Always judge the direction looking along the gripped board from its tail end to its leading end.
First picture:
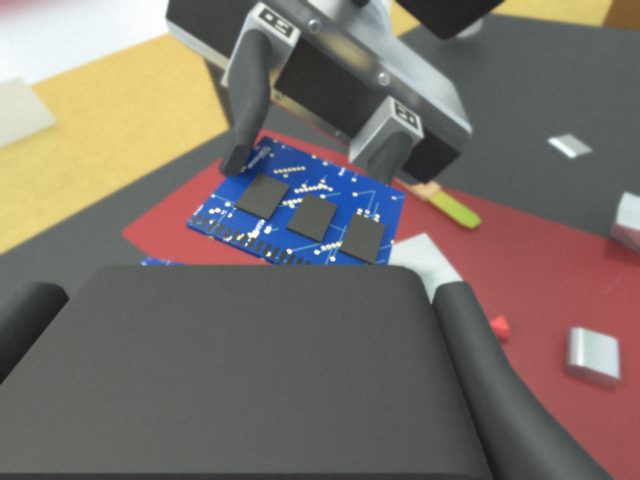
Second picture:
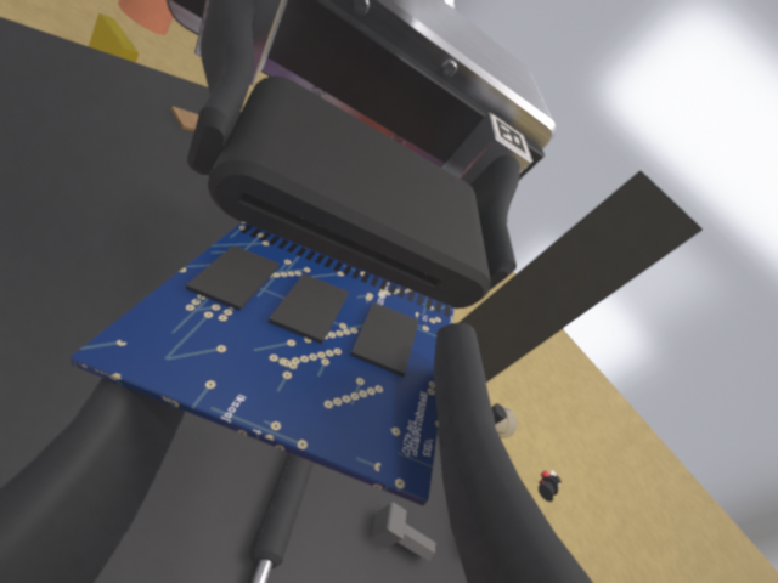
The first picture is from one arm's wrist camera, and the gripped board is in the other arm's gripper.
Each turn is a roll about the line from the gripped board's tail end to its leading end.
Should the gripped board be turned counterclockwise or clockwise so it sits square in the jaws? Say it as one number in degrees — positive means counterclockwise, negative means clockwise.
+19
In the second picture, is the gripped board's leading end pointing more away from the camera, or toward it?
Away
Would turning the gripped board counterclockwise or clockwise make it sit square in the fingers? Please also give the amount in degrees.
Counterclockwise, 19 degrees
